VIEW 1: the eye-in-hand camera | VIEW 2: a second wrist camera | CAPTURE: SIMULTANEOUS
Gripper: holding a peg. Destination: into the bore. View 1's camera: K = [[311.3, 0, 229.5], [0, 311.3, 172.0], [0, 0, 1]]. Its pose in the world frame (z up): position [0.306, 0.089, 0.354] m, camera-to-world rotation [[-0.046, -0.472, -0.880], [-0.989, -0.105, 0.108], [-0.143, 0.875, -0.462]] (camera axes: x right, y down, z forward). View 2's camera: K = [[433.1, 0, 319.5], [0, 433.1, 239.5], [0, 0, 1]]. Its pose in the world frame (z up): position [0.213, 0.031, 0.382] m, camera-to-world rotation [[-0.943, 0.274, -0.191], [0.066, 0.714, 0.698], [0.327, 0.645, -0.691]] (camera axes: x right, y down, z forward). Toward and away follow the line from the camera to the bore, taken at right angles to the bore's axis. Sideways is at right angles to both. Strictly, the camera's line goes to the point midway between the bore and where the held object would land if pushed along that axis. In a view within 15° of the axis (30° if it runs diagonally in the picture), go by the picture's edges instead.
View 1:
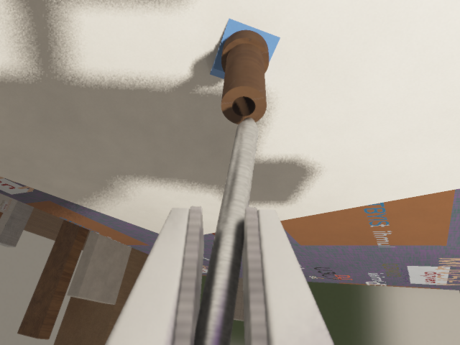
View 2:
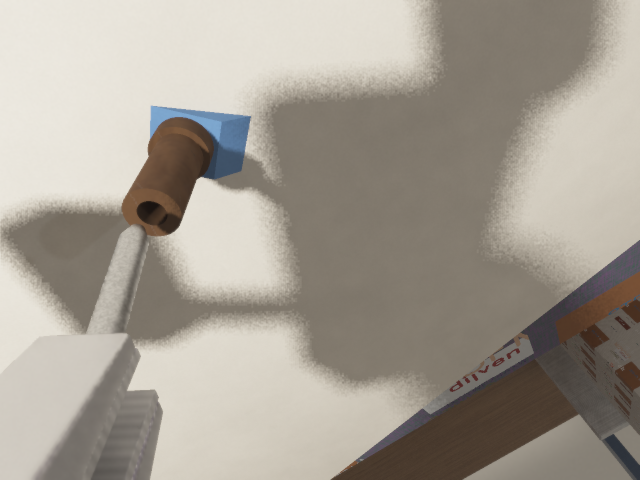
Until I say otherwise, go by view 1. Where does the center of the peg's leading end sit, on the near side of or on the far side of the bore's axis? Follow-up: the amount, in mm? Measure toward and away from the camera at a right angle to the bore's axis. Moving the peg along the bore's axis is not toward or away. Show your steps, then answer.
View 1: tip at [249, 121], bore at [243, 106]
View 2: tip at [137, 229], bore at [152, 213]
Let g be the gap along the axis, d the offset away from view 1's camera, and s the offset to the right in view 1
s ≈ 1.7 mm
In view 1 it looks 4.3 mm out along the axis: 0.55 g + 0.84 d - 0.01 s = 4.3
In view 2 it looks 4.5 mm out along the axis: 0.63 g - 0.47 d - 0.62 s = 4.5
Solving: g = 8.5 mm, d = -0.4 mm
Answer: Near side, 0.4 mm
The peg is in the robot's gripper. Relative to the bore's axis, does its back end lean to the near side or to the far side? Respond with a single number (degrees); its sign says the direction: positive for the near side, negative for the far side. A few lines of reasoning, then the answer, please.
If it were straight, the peg would be seen about 36° from end-on
It's seen about 39° from end-on
Its back end leans 39 - 36 = 3° to the far side, so its tip points to the near side
Answer: -3
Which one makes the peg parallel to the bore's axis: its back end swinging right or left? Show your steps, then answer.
Tip at [249, 121]
50 mm back along its center line: [220, 291]
If it were straight, that would be at [247, 288]
The difference has a component of 27.5 px left
At about 5.47 px/mm, that's 27.5 / 5.47 = 5.0 mm
Its back end leans asin(5.0 / 50) = 6° that way, so its tip points right
Answer: Right
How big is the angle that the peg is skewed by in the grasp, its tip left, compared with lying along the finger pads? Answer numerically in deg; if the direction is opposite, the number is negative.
-8
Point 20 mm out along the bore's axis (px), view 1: [242, 148]
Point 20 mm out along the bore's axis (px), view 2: [126, 268]
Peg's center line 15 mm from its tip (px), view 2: [122, 278]
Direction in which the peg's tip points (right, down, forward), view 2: [-0.10, -0.69, 0.72]
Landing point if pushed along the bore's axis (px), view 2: [148, 207]
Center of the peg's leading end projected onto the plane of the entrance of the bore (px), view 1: [249, 105]
